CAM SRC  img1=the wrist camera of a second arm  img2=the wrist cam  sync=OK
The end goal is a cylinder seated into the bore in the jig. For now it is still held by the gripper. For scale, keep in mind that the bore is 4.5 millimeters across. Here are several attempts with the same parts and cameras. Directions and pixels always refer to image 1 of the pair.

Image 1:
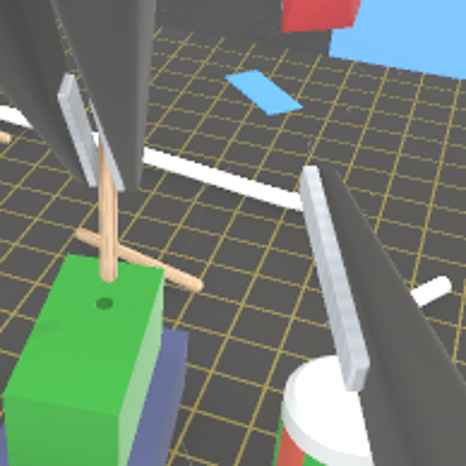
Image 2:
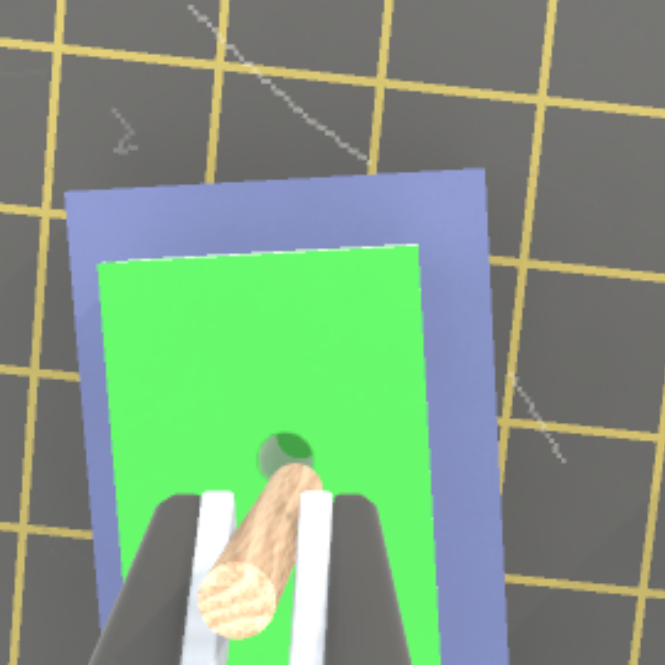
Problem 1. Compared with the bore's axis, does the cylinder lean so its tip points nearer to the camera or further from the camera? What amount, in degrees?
0.1 deg nearer

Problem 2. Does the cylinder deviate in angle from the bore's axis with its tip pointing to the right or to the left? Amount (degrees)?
0.4 deg right

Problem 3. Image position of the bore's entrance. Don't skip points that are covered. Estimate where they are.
(104, 302)

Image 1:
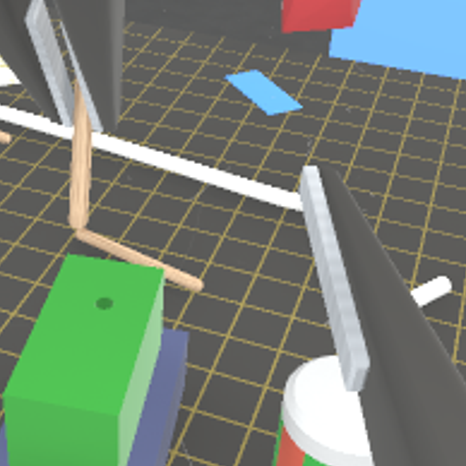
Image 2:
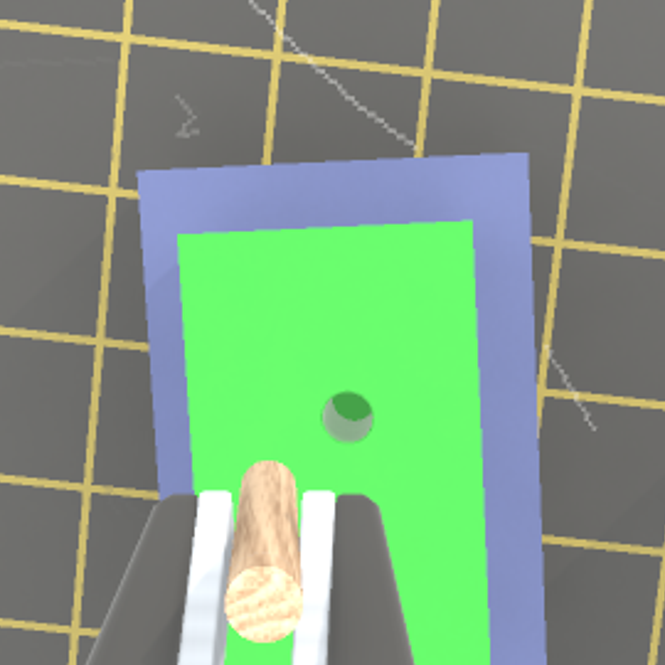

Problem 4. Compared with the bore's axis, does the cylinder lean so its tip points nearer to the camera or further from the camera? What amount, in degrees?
1.6 deg further

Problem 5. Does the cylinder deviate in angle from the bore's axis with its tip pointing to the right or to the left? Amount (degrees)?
3.3 deg left

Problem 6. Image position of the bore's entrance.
(104, 302)

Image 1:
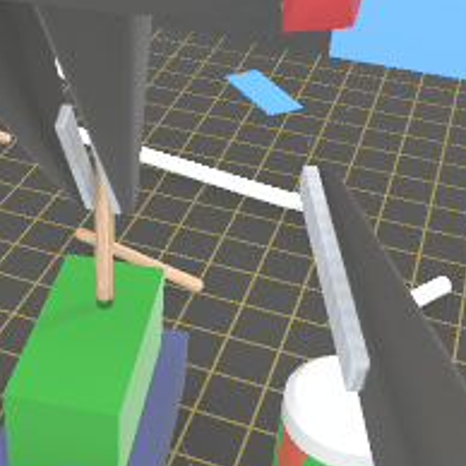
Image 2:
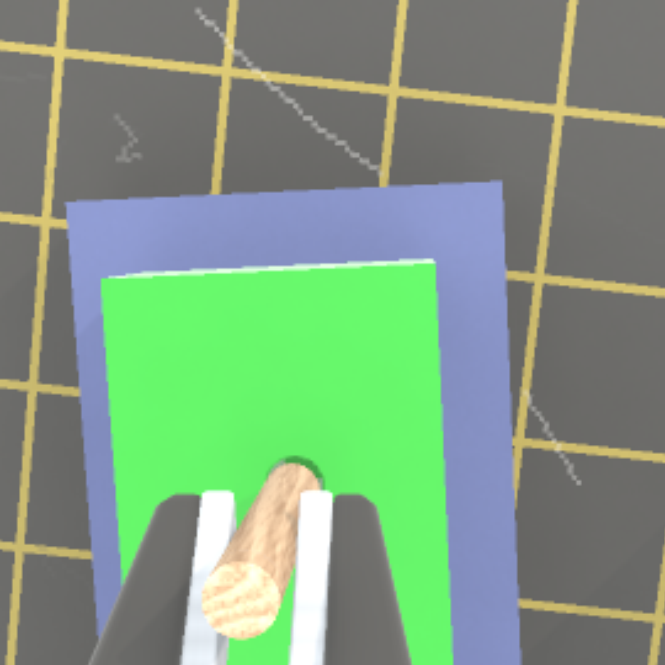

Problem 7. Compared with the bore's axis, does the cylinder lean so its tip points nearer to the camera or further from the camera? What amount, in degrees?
0.0 deg

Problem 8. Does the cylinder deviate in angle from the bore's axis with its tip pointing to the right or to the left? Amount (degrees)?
0.0 deg

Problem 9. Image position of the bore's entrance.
(104, 302)
